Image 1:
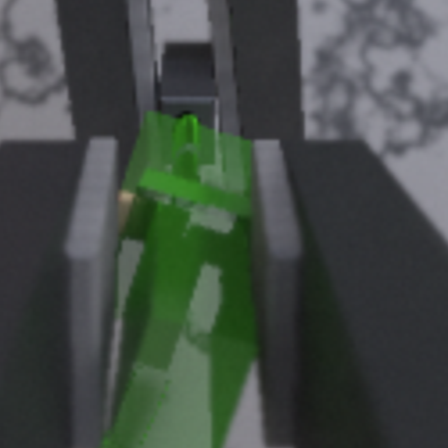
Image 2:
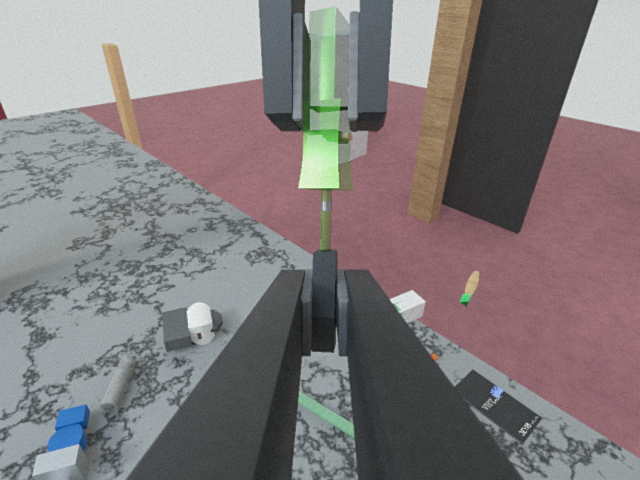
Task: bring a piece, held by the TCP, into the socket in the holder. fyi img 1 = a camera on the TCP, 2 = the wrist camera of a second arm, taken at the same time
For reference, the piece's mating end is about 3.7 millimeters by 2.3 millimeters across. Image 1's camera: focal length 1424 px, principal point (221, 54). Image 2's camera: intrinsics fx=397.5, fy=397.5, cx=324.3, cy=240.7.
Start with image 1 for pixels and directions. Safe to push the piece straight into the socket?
No. Twist the piece 17.1° counterclockwise, as seen from its back end. Then guide it straight in.
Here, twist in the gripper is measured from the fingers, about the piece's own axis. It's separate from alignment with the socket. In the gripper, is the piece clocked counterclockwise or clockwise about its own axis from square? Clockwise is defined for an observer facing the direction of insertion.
Clockwise
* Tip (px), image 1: (186, 132)
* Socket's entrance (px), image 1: (186, 132)
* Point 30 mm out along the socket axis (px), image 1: (185, 248)
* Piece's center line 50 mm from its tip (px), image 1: (182, 369)
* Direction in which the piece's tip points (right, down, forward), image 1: [-0.02, -0.24, 0.97]
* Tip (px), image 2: (325, 250)
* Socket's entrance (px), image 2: (325, 250)
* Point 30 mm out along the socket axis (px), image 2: (327, 124)
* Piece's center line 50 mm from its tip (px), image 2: (329, 35)
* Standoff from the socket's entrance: 0.2 mm
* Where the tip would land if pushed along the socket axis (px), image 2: (325, 250)
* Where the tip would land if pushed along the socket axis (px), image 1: (186, 131)
